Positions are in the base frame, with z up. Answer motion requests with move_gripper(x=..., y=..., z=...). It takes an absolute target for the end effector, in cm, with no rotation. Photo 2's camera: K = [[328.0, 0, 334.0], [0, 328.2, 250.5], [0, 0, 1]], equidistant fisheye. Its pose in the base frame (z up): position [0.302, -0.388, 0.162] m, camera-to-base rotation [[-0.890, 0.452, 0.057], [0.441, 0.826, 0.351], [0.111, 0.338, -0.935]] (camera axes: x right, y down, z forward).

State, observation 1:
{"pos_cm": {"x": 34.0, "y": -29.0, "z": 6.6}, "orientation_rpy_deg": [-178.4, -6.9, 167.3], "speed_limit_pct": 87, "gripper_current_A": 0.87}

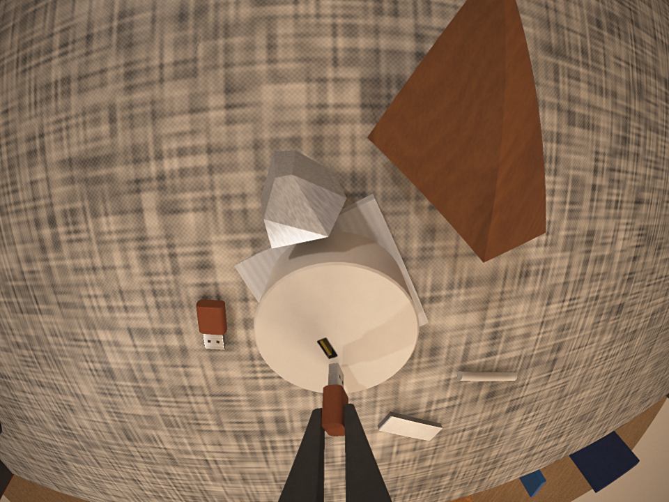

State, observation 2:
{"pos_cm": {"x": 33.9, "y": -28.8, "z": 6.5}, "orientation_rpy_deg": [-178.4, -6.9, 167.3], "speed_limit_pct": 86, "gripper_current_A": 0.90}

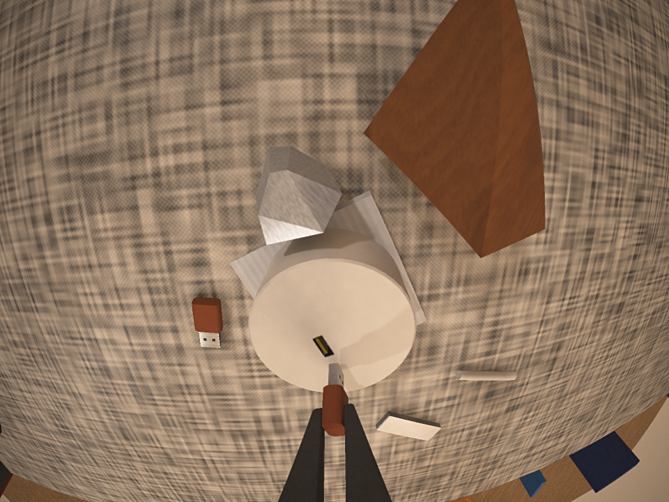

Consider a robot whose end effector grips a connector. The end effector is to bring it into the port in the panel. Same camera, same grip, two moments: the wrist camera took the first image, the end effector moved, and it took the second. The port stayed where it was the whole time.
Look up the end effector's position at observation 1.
{"x": 34.0, "y": -29.0, "z": 6.6}

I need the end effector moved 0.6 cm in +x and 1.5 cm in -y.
move_gripper(x=34.5, y=-30.3, z=6.5)
